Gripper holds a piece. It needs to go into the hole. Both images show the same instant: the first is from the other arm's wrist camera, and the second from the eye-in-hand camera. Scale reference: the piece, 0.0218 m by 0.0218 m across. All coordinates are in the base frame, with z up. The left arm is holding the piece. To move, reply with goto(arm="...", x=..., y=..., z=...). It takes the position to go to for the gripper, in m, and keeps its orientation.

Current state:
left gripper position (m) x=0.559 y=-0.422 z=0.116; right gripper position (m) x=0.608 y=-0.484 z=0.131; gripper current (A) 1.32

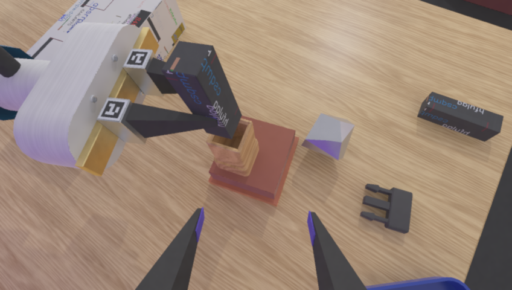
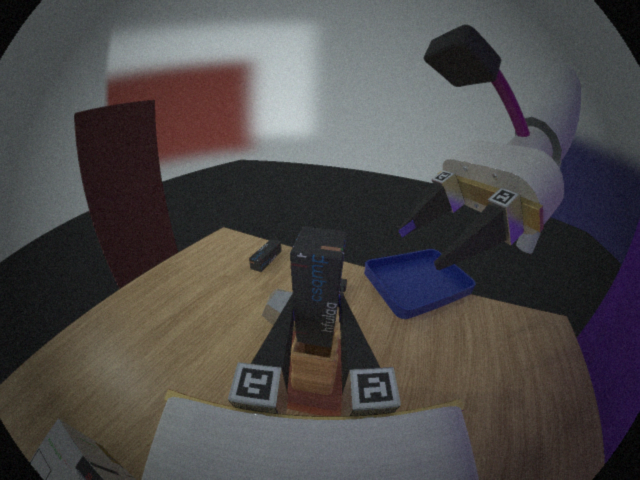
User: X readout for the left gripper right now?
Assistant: 0.559

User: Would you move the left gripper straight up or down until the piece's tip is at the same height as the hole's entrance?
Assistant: goto(arm="left", x=0.559, y=-0.422, z=0.104)
